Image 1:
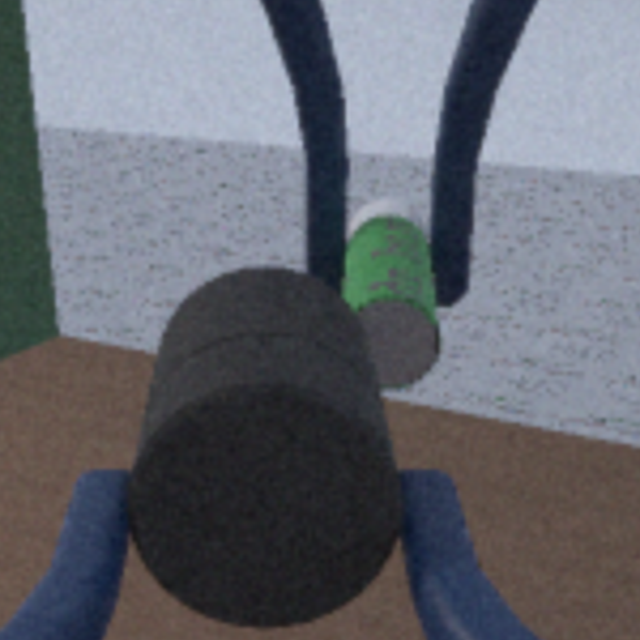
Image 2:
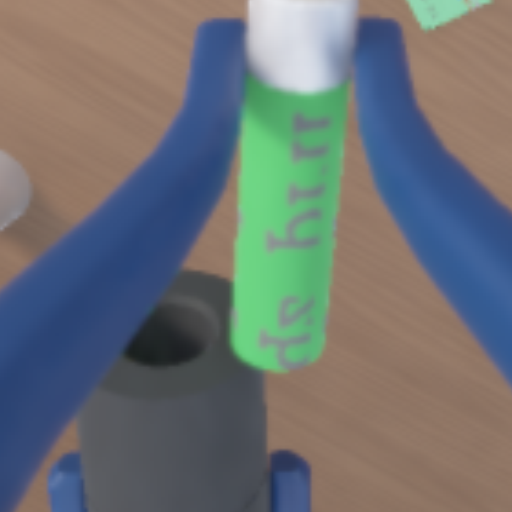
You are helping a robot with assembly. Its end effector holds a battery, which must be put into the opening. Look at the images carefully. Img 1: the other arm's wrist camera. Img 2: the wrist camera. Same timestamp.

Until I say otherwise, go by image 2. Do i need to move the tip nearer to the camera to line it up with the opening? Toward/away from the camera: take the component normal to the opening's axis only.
No

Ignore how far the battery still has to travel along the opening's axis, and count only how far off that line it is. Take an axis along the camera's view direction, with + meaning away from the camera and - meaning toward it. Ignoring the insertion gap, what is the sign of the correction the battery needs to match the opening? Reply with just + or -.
+
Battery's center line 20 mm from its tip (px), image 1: (388,288)
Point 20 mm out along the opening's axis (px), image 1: (264,312)
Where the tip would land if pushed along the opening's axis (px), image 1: (390,346)
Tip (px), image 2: (277,341)
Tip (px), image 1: (390,344)
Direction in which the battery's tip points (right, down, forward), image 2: [-0.07, 0.89, 0.44]
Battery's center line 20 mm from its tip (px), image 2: (289,192)
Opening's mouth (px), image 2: (165,329)

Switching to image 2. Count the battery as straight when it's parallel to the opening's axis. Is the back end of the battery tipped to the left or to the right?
right

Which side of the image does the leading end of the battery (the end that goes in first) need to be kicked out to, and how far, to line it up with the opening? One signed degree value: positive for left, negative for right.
-4°
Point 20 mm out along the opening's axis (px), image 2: (154,182)
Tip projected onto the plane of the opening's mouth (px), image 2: (278,344)
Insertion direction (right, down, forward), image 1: [0.00, 0.43, -0.90]
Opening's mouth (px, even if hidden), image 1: (264,371)
